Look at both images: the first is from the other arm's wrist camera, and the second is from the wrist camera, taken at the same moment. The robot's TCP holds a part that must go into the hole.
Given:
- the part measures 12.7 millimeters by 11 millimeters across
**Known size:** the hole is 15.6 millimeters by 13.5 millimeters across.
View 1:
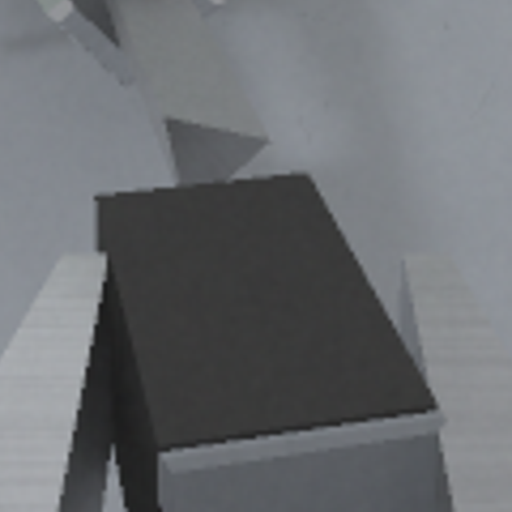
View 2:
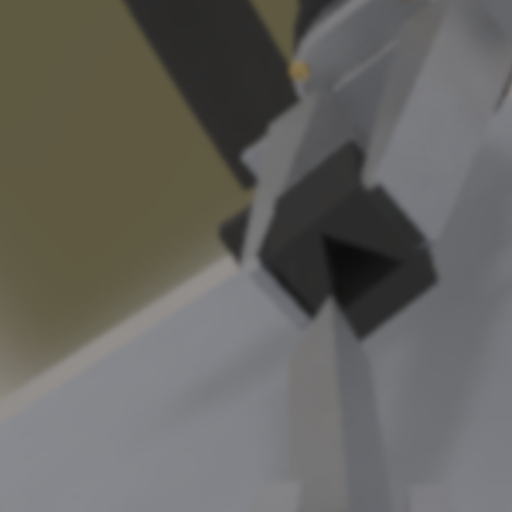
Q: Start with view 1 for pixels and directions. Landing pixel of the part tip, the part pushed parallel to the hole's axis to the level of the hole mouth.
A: (256, 272)
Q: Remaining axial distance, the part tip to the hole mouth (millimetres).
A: 23.8 mm
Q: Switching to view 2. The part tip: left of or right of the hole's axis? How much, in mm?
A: 4.7 mm left
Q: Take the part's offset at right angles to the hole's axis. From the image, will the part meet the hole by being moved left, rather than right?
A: No
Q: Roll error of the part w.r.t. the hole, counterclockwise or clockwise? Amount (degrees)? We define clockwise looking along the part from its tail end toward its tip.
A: 41° clockwise
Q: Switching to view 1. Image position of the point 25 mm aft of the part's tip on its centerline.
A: (169, 74)
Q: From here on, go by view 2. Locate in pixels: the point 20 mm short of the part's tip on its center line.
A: (334, 402)
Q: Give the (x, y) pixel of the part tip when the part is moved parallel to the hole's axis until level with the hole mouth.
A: (327, 283)
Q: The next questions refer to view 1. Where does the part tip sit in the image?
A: (207, 158)
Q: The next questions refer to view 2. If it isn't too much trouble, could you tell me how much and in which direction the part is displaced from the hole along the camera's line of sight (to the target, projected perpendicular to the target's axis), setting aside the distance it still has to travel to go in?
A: 2.0 mm away from the camera
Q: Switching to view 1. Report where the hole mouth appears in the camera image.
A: (204, 289)
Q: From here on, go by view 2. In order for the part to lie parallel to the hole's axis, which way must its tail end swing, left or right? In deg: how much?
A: 1° left
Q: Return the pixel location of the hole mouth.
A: (354, 270)
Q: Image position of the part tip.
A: (329, 339)
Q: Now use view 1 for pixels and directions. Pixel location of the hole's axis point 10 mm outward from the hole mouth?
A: (185, 235)
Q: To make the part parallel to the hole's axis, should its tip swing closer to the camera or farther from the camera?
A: farther
